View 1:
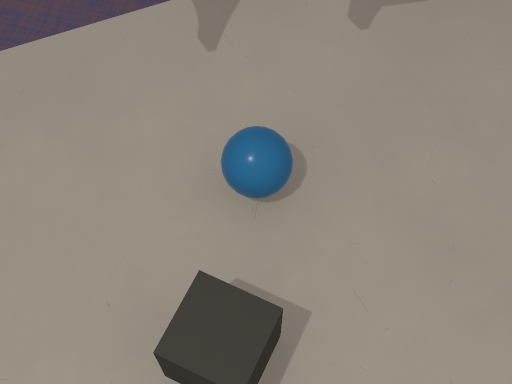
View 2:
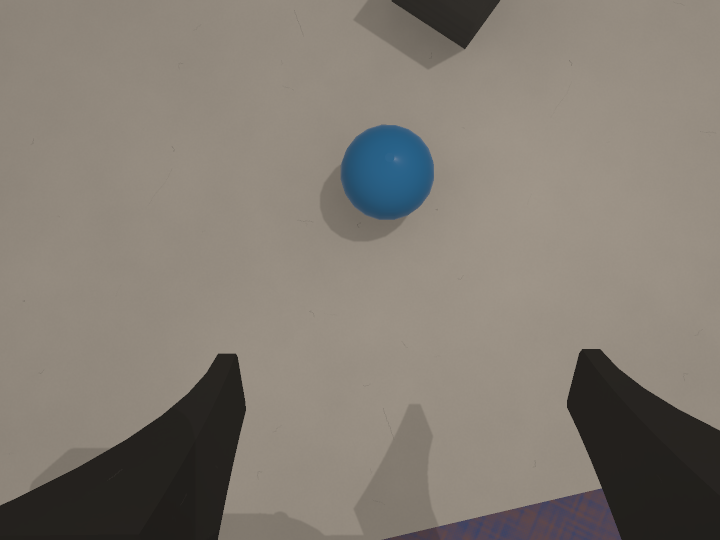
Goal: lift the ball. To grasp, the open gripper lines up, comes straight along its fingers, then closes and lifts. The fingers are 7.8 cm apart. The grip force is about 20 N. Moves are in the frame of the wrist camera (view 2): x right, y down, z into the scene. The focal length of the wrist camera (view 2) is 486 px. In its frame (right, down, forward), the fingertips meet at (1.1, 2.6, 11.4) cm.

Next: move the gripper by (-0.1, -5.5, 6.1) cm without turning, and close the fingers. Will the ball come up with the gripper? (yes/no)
yes

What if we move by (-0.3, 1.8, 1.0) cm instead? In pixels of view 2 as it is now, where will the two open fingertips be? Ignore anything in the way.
(239, 444) and (543, 440)
